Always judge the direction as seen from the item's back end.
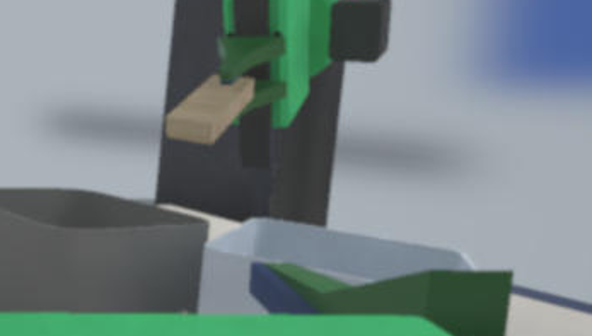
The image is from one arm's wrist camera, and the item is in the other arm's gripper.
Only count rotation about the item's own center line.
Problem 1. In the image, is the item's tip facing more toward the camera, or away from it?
Toward
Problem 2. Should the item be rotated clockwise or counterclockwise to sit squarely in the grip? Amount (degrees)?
Clockwise, 4.2°
